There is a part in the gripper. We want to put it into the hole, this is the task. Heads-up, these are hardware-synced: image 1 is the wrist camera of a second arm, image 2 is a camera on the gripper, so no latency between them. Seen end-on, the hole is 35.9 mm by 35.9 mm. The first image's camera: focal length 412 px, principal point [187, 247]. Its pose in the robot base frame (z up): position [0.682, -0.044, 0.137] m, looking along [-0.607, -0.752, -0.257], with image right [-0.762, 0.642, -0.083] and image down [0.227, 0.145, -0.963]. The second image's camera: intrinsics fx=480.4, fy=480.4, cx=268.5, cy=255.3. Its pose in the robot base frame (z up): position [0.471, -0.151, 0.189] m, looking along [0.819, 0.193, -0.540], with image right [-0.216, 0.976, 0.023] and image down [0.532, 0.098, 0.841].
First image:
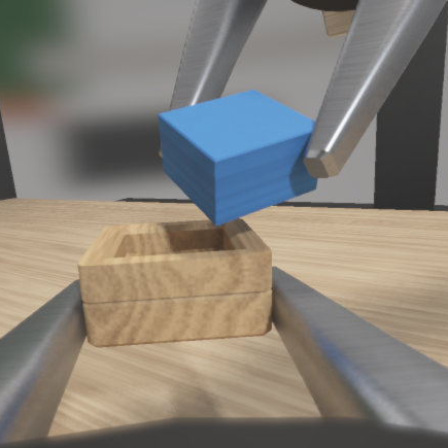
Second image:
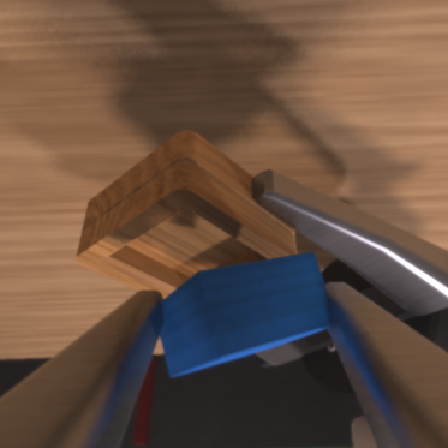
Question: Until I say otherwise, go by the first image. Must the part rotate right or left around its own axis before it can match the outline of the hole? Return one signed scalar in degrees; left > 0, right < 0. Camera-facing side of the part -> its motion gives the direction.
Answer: 23
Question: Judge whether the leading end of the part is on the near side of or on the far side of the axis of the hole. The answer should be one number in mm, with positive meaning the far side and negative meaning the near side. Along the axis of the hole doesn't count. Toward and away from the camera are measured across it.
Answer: 4
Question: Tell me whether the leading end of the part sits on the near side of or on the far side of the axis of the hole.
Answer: far side
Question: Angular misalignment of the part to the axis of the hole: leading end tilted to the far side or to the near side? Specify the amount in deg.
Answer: far side, 26 deg
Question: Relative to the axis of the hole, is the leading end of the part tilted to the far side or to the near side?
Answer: far side
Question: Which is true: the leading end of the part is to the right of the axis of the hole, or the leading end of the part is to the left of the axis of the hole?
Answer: right
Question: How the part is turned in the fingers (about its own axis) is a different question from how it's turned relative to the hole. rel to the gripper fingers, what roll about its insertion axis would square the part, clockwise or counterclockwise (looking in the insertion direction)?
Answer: counterclockwise
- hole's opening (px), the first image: [174, 237]
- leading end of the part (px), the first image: [236, 181]
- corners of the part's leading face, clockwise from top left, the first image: [166, 173], [251, 147], [313, 190], [216, 226]
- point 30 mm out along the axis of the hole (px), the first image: [167, 141]
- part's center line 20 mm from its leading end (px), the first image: [237, 121]
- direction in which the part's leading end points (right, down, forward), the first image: [0.06, 0.76, 0.65]
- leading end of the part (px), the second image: [230, 280]
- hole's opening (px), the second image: [189, 262]
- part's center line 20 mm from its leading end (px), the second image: [250, 350]
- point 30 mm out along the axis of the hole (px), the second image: [183, 349]
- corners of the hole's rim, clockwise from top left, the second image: [108, 261], [184, 212], [267, 263], [192, 300]
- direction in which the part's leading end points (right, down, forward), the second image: [-0.29, -0.93, 0.20]
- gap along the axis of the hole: 16 mm
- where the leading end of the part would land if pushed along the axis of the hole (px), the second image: [230, 232]
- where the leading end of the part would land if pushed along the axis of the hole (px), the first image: [237, 231]
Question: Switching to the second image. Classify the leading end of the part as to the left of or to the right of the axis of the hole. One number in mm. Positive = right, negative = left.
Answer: 12
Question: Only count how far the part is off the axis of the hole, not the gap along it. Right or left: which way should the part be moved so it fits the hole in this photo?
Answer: left
